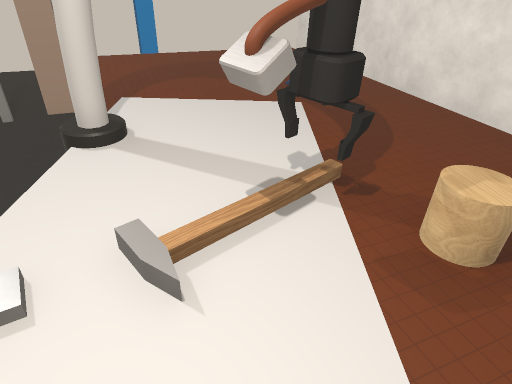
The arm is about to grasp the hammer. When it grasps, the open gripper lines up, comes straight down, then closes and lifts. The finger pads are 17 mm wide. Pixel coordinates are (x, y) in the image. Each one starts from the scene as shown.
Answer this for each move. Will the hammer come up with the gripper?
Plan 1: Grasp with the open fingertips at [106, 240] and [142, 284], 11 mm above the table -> No
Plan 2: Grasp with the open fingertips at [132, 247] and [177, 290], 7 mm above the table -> No
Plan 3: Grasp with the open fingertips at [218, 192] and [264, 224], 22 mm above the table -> No
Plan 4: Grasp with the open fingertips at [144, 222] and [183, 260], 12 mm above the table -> Yes
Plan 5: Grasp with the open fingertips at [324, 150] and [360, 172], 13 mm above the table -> No
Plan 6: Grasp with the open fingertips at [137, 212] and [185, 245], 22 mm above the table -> No
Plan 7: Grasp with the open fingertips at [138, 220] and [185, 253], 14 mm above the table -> Yes
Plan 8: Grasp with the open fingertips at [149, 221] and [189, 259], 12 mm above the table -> Yes
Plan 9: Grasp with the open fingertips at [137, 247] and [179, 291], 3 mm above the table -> No
